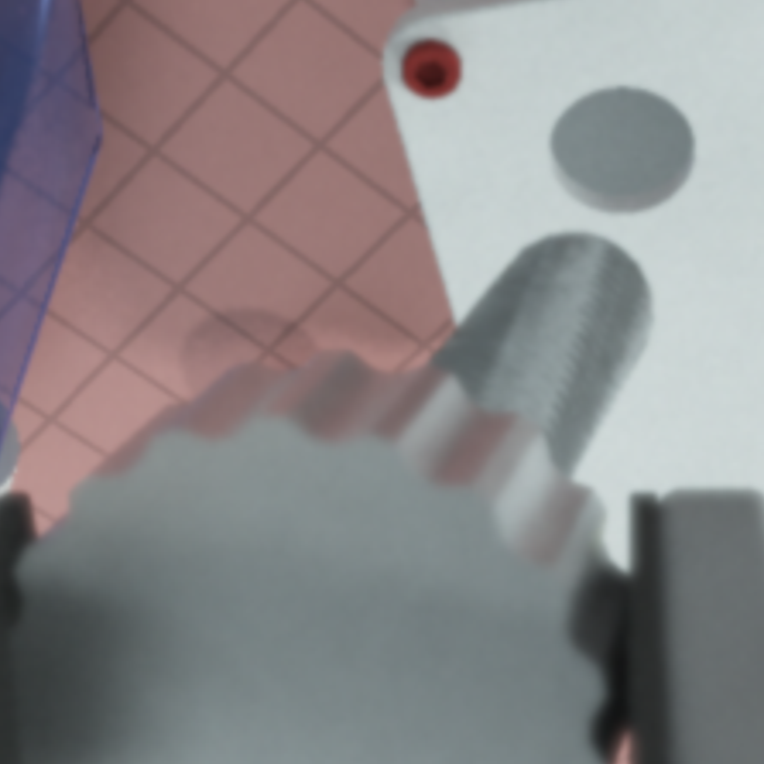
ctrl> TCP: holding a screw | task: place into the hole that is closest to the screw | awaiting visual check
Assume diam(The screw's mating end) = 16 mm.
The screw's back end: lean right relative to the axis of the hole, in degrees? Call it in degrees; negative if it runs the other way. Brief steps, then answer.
Tip at [577, 305]
50 mm back along its center line: [459, 478]
If it were straight, that would be at [574, 658]
The difference has a component of 110.6 px left
At about 12.57 px/mm, that's 110.6 / 12.57 = 8.8 mm
Its back end leans asin(8.8 / 50) = 10° that way, so its tip points right
Answer: -10
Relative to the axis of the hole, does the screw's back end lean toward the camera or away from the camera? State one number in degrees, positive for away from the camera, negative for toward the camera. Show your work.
Tip at [577, 305]
50 mm back along its center line: [459, 478]
If it were straight, that would be at [574, 658]
The difference has a component of 151.4 px toward the camera
At about 9.42 px/mm, that's 151.4 / 9.42 = 16.1 mm
Its back end leans asin(16.1 / 50) = 19° that way, so its tip points away from the camera
Answer: -19
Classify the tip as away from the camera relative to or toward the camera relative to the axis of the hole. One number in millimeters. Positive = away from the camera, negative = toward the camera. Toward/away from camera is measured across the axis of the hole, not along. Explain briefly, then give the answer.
Tip at [577, 305], hole at [622, 151]
Gap along the axis ≈ 32.1 mm
Pushed straight in, it lands at [579, 137]
Its miss has a component of 14.1 px toward the camera
Scale that way ≈ 7.86 px/mm
Offset = 14.1 / 7.86 = 1.8 mm
Answer: -1.8
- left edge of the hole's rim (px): [547, 151]
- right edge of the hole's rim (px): [696, 151]
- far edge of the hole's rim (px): [621, 214]
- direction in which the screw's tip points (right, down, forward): [0.18, -0.32, 0.93]
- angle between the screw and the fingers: 22°
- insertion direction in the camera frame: [0.00, -0.62, 0.79]
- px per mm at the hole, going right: 9.1
